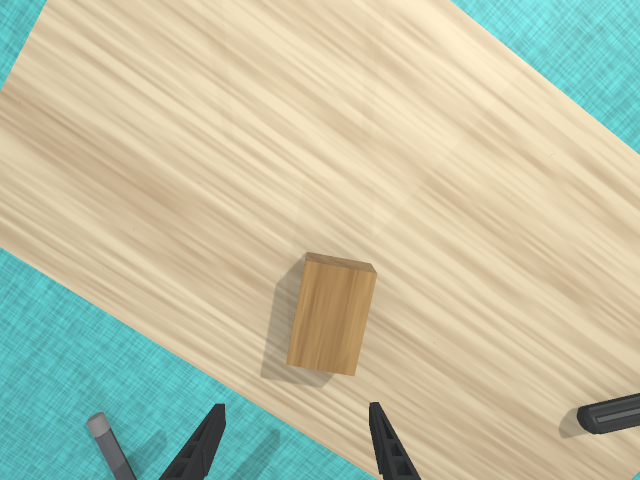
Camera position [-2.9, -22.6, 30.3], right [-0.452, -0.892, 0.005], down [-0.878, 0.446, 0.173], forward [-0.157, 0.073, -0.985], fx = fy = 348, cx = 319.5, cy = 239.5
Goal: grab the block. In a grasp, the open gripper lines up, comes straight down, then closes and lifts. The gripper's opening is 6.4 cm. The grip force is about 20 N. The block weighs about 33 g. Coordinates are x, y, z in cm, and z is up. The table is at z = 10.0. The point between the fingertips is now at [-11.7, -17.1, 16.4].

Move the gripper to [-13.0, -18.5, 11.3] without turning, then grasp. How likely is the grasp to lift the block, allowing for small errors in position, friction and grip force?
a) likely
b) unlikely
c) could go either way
c

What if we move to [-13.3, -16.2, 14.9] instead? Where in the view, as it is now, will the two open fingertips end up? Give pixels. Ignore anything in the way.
[232, 429] and [361, 428]

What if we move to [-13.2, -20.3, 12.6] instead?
[306, 368] and [422, 367]

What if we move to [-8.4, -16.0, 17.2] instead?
[155, 376] and [311, 374]

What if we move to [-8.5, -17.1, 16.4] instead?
[189, 356] and [337, 355]

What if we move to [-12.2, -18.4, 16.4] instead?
[255, 412] and [398, 411]
